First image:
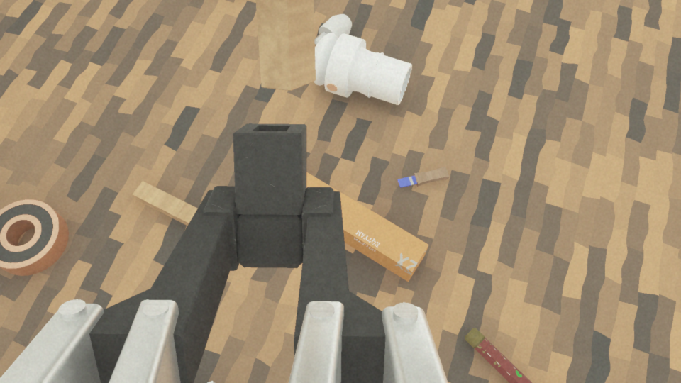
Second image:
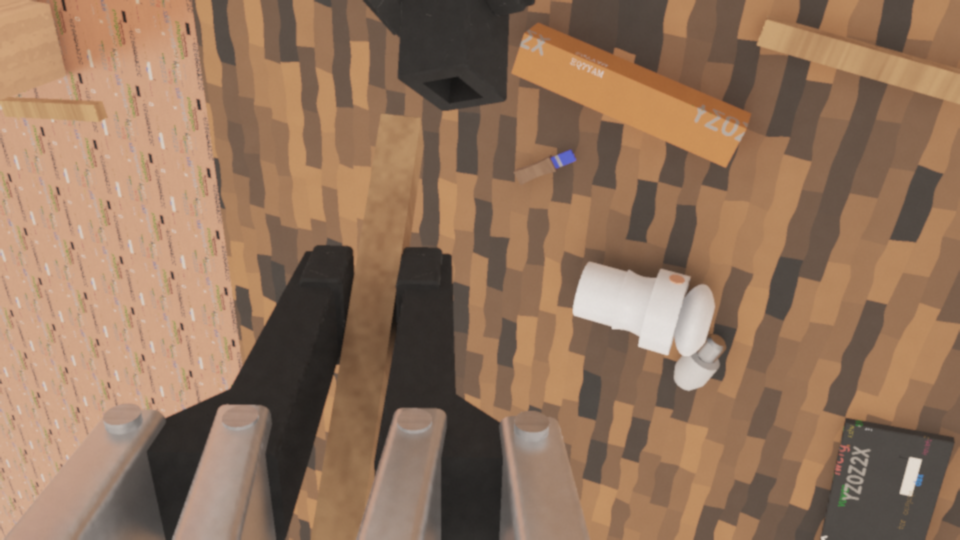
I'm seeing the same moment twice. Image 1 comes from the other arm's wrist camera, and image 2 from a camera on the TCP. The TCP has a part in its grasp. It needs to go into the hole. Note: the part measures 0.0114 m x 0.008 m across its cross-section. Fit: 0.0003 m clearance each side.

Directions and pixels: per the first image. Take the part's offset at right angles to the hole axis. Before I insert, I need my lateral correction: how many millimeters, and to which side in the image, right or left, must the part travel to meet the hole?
4.5 mm, left
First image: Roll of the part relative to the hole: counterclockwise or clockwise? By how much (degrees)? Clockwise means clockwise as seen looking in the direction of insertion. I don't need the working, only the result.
clockwise, 27 deg
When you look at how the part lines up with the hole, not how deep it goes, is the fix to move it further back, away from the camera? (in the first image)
Yes
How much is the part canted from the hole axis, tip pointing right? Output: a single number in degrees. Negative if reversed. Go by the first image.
2
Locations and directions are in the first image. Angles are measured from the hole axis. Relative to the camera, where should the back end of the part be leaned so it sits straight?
Away from the camera
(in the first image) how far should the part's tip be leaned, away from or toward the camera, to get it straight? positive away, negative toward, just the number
-10°
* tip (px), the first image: [289, 84]
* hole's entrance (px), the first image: [271, 128]
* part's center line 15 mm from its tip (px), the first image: [286, 18]
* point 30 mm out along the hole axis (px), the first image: [269, 7]
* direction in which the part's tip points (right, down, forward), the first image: [0.01, 0.91, 0.40]
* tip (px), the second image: [403, 129]
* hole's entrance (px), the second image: [453, 90]
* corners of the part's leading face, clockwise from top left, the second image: [381, 113], [421, 116], [423, 145], [386, 141]
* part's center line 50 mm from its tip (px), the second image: [367, 365]
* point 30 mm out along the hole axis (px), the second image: [447, 224]
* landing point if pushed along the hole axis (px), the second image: [406, 75]
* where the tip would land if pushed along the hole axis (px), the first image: [289, 133]
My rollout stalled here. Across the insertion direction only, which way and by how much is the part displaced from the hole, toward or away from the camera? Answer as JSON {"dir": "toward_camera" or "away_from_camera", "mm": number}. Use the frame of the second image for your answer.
{"dir": "toward_camera", "mm": 5.9}
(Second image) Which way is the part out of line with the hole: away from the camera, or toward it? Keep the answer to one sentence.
It is out of line toward the camera.
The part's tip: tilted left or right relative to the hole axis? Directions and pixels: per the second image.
right
